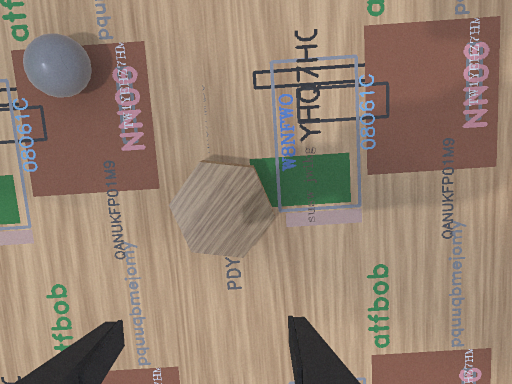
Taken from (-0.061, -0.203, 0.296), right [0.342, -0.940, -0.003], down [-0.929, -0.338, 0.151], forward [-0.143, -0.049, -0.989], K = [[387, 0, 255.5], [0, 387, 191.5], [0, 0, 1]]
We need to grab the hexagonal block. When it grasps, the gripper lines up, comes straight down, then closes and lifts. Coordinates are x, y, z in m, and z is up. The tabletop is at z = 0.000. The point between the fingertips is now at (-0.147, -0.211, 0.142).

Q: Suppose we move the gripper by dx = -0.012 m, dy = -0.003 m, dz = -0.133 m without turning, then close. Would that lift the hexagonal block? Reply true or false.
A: false

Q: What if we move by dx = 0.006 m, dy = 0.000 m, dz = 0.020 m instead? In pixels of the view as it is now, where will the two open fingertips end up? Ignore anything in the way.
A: (110, 345) and (298, 341)

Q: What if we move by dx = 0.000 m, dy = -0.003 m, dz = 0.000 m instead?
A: (129, 334) and (293, 330)
